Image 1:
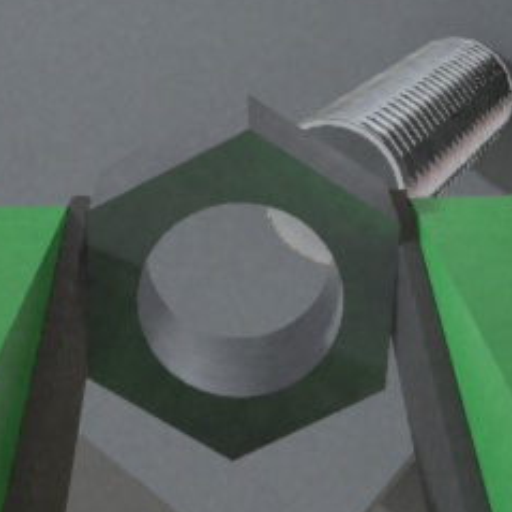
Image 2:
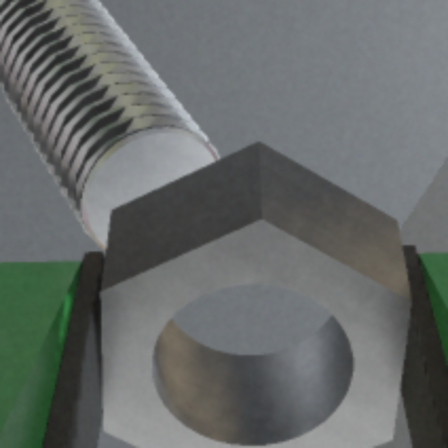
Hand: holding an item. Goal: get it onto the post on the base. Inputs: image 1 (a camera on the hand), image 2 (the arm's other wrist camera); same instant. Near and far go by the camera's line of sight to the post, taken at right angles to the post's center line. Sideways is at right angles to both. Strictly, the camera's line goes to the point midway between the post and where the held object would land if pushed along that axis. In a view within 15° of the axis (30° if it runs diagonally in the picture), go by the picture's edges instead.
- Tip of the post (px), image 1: [331, 195]

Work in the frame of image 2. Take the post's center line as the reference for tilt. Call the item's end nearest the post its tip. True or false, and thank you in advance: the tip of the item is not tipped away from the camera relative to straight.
False

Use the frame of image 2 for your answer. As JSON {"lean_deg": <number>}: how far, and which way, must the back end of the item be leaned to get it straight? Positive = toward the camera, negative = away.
{"lean_deg": -12}
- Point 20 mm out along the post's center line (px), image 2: [317, 434]
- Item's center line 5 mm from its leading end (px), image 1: [240, 287]

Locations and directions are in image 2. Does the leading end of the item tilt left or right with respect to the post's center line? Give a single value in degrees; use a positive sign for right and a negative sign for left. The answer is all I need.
18
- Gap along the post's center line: 9.3 mm
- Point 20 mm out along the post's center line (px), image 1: [174, 318]
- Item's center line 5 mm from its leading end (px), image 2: [252, 343]
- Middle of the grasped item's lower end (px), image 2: [250, 280]
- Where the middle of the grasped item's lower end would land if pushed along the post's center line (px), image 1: [304, 201]
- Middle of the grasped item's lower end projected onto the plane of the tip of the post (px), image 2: [180, 184]
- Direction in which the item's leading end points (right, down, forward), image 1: [-0.01, -0.37, 0.93]
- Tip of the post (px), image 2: [154, 197]
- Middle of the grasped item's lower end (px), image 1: [239, 251]
